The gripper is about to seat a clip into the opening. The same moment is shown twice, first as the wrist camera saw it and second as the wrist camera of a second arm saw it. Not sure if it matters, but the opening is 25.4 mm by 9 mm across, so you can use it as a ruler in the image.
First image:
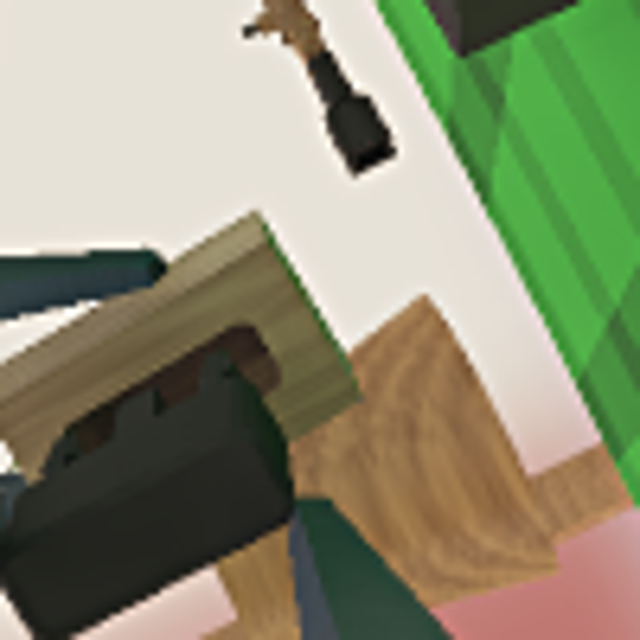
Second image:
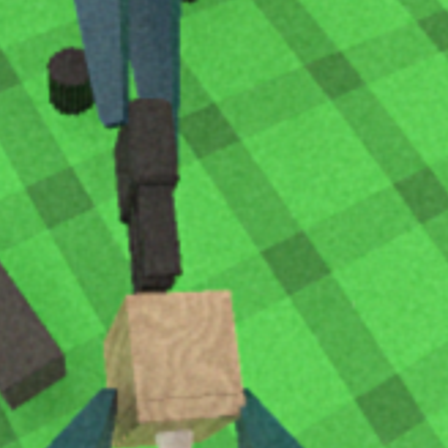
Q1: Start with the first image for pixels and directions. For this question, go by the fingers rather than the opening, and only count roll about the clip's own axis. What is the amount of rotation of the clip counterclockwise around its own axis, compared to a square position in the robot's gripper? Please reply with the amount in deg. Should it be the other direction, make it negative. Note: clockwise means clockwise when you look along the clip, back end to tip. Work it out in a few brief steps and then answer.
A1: Across its tip, its midline runs from (69, 470) to (239, 377)
Square in the fingers, that would run from (56, 420) to (252, 427)
So it's rolled about 32° counterclockwise
=> 32
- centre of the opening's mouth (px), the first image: (173, 406)
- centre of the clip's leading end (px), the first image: (154, 424)
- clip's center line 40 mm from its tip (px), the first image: (143, 538)
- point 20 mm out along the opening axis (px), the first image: (173, 452)
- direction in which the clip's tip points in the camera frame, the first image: [0.06, -0.21, 0.98]
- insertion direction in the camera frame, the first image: [0.04, -0.20, 0.98]
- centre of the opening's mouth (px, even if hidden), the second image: (161, 319)
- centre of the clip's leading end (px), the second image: (157, 289)
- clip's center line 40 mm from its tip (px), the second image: (140, 129)
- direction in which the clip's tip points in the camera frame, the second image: [0.10, 0.96, -0.27]
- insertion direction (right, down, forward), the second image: [0.11, 0.95, -0.29]
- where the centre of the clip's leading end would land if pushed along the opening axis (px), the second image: (160, 316)
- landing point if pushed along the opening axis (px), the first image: (154, 410)
